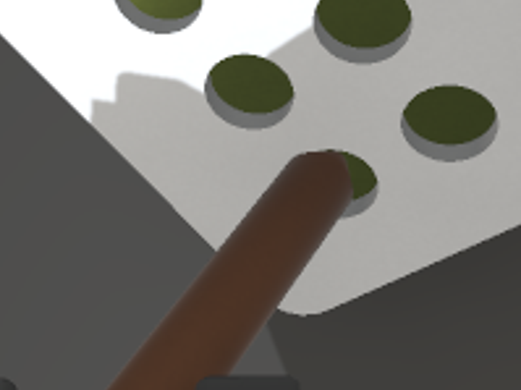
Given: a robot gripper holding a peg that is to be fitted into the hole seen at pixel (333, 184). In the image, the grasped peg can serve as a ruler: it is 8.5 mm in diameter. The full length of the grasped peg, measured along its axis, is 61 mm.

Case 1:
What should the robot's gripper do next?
Tilt the peg's tail end 17 degrees right, pivoting on its leading end. Shift the peg 7.1 mm away from the camera. Then guide it straight in.
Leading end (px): [335, 160]
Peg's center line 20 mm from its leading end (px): [262, 258]
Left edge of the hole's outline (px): [290, 177]
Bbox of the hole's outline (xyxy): [290, 149, 378, 218]
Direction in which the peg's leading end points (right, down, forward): [0.53, -0.51, 0.68]
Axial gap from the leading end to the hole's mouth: 4.3 mm
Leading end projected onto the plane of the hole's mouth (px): [339, 139]
